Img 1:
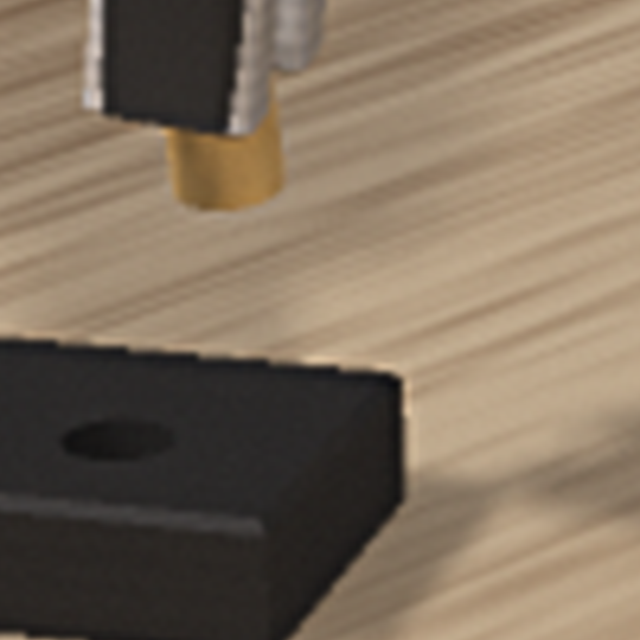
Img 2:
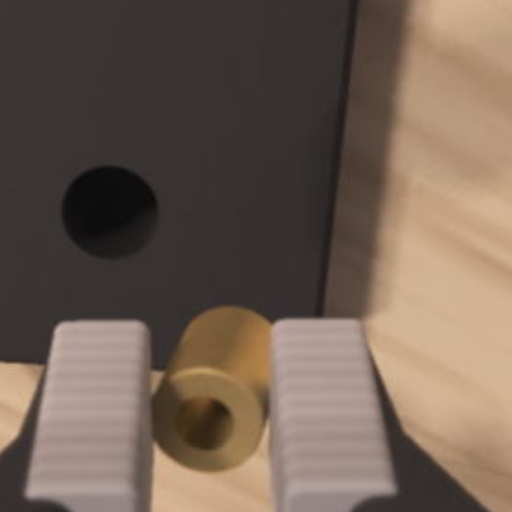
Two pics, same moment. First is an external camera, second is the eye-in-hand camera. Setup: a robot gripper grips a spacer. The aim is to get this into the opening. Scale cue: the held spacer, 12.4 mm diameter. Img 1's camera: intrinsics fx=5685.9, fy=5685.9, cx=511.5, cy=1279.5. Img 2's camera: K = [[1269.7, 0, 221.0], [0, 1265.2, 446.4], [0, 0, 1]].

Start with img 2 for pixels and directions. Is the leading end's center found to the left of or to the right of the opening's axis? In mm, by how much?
16 mm right

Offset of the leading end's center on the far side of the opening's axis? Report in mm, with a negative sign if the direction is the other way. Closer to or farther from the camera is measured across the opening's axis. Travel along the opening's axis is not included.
8

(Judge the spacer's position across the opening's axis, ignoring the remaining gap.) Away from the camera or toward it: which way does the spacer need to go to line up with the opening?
toward

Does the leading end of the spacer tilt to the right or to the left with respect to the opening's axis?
Right

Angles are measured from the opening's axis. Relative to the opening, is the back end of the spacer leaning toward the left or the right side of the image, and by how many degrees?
Toward the left side, 10 degrees

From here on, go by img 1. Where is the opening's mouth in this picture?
(118, 440)

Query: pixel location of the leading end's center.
(229, 184)

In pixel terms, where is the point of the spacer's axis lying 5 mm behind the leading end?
(223, 142)

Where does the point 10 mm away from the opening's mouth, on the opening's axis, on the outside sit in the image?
(114, 352)

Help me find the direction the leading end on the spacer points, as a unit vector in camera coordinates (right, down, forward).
[0.09, 0.78, 0.62]

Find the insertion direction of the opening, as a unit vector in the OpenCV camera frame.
[0.01, 0.87, 0.49]

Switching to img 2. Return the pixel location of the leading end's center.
(232, 355)

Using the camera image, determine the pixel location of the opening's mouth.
(110, 213)

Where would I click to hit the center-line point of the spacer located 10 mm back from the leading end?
(217, 391)

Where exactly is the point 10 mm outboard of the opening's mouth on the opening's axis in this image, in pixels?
(105, 240)

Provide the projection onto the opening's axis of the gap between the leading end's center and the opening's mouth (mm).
24

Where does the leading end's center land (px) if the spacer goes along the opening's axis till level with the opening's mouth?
(228, 278)

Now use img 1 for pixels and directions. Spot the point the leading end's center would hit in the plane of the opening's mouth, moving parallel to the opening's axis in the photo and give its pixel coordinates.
(237, 396)

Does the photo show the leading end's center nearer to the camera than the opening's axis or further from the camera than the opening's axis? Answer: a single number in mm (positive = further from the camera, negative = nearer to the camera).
12

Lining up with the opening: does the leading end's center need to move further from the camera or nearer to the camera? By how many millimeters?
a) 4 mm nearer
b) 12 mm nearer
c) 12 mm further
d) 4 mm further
b
